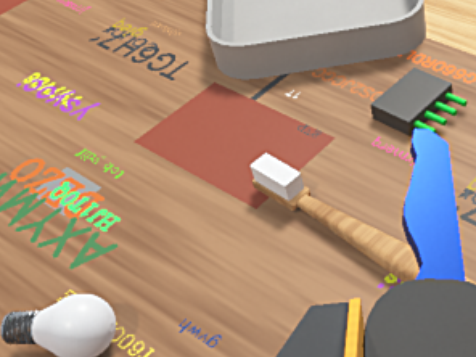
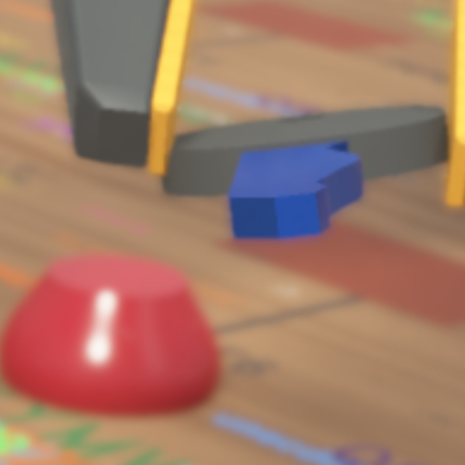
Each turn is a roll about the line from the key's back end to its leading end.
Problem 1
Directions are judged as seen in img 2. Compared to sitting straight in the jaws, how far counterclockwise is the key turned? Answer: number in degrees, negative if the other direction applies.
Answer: +13
